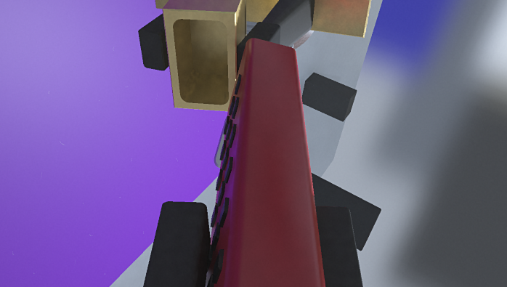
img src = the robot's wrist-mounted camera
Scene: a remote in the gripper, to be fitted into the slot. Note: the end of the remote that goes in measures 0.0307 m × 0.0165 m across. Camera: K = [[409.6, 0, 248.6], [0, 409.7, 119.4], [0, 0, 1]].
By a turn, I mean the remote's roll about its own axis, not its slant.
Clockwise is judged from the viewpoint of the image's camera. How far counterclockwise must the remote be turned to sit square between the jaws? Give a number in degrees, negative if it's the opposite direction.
14

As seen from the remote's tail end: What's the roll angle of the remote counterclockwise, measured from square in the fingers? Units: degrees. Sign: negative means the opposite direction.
-14

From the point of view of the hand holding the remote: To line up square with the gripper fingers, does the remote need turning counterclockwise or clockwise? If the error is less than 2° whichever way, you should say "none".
Counterclockwise
